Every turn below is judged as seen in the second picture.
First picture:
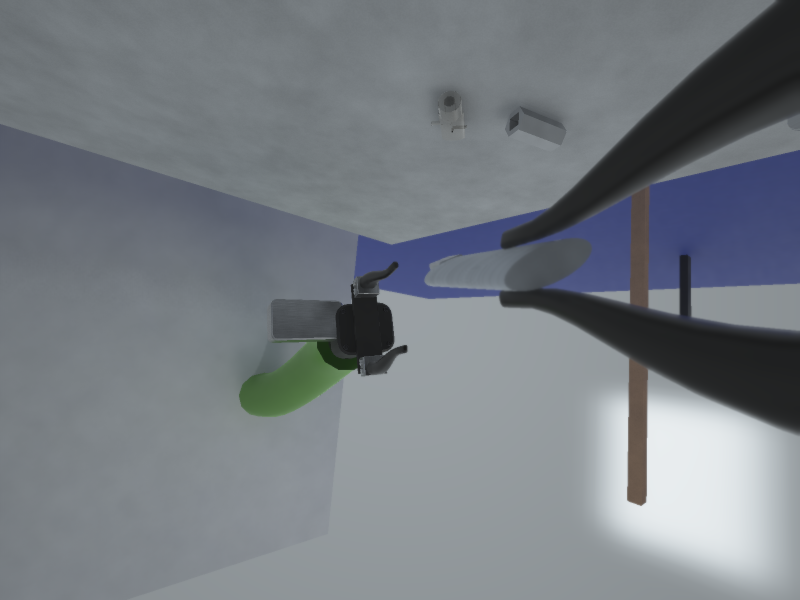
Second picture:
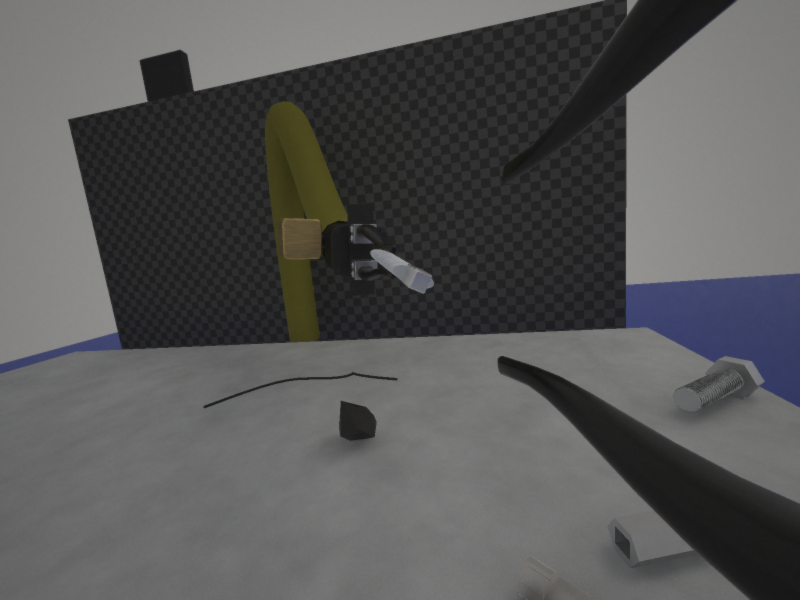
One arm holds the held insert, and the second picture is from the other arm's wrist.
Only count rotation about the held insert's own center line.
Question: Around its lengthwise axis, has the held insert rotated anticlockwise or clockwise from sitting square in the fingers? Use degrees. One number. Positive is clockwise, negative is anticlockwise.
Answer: 24
